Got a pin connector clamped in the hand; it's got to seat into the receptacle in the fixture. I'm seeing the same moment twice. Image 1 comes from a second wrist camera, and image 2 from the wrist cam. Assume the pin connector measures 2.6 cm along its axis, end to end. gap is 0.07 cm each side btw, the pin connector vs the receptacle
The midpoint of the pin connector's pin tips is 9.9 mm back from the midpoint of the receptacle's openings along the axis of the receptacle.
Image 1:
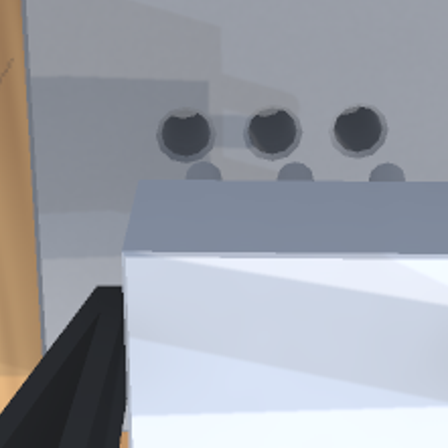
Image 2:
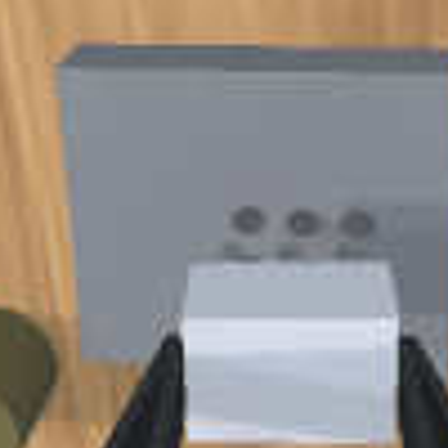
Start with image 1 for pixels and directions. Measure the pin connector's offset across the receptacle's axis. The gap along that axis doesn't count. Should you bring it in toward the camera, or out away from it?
In toward the camera
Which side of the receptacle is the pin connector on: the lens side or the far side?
the far side
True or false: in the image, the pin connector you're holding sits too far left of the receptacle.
False
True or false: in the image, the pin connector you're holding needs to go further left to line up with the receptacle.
True
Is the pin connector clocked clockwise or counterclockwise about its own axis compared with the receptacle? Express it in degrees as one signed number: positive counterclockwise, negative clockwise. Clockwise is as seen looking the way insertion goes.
0
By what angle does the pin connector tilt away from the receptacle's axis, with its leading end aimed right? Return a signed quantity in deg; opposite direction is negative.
5
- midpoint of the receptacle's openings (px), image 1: [272, 173]
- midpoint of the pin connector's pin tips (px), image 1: [295, 220]
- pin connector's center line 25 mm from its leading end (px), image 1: [293, 355]
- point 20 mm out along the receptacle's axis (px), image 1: [291, 260]
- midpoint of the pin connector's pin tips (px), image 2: [289, 278]
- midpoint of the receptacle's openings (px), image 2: [303, 249]
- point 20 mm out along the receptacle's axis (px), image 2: [292, 321]
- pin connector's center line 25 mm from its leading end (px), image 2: [290, 381]
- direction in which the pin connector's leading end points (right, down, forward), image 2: [0.05, -0.36, 0.93]
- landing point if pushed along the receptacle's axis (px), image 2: [295, 245]
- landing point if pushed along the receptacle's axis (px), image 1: [285, 179]
